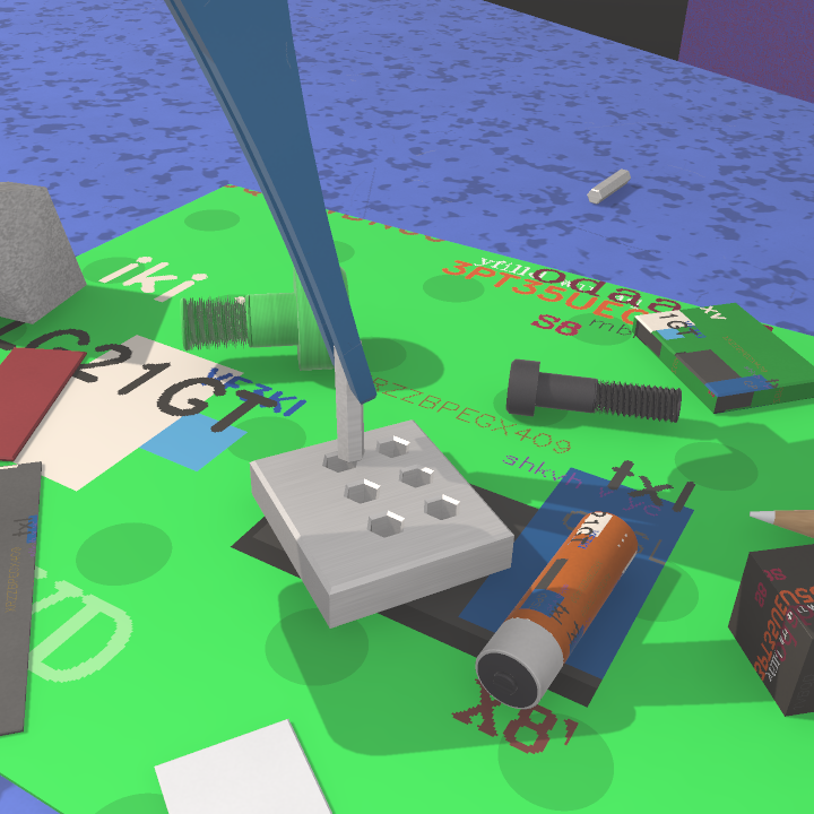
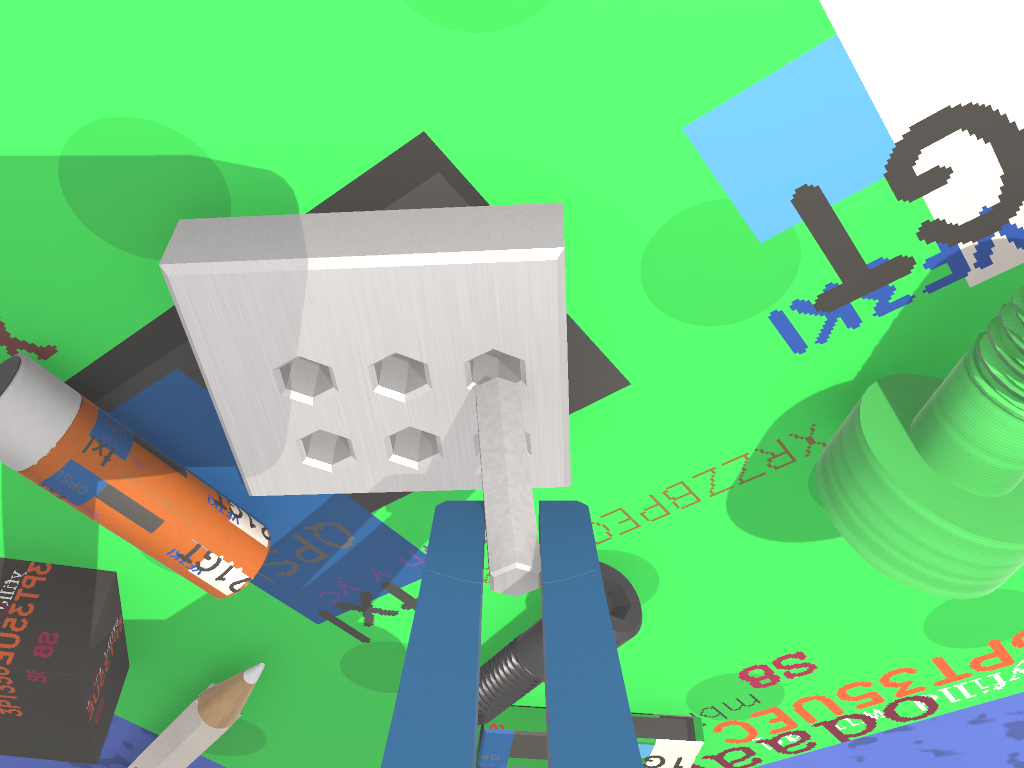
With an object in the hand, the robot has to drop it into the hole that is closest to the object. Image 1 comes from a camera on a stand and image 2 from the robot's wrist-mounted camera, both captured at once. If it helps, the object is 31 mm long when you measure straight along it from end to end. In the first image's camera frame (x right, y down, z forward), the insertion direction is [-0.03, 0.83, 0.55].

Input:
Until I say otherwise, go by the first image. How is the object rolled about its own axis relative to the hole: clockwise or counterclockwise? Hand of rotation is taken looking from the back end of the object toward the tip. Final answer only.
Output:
Clockwise
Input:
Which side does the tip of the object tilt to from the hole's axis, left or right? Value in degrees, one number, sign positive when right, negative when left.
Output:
1
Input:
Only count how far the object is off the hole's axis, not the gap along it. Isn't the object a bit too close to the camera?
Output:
No
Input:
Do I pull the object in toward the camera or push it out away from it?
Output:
Pull it in toward the camera, 1 mm.
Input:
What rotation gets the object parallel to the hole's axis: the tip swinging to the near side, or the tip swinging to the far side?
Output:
Far side
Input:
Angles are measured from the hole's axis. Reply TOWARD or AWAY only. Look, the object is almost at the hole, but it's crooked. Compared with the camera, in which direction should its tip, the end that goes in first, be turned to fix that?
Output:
AWAY
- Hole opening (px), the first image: (340, 460)
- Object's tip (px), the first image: (351, 456)
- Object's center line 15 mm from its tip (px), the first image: (349, 402)
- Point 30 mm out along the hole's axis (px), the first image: (338, 354)
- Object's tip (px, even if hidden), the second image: (497, 392)
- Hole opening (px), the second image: (495, 374)
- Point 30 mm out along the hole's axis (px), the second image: (489, 558)
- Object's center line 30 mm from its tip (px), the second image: (515, 578)
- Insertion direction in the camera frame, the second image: [0.01, -0.70, 0.72]
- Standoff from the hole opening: 0 mm
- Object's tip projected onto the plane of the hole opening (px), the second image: (497, 390)
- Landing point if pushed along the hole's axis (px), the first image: (351, 457)
